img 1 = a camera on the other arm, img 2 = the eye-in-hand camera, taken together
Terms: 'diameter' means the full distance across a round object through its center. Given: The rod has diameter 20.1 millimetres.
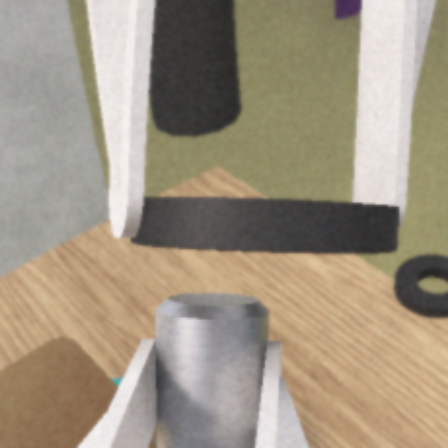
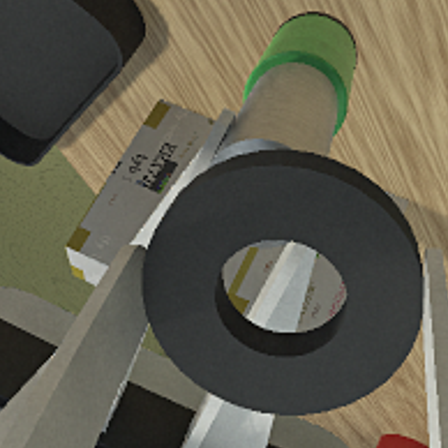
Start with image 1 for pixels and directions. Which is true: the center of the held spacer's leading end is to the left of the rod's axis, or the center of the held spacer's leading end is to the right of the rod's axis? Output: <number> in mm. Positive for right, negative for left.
+8.3

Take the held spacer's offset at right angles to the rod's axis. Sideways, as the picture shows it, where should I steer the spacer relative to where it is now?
Further left
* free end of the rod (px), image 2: [258, 199]
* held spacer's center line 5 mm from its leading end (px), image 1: [265, 214]
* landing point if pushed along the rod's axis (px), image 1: [261, 305]
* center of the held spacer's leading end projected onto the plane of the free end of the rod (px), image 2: [292, 249]
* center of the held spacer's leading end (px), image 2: [285, 278]
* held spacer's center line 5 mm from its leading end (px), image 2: [282, 293]
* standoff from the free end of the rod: 10.1 mm
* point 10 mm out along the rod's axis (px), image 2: [249, 225]
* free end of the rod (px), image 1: [213, 298]

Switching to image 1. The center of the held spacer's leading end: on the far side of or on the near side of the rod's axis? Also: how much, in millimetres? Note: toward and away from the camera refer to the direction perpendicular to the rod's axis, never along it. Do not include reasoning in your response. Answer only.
6.7 mm to the near side

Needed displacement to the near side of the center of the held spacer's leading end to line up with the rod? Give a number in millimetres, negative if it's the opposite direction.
-6.7

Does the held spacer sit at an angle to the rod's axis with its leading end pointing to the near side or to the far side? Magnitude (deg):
1 degree to the near side
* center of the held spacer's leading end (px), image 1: [264, 245]
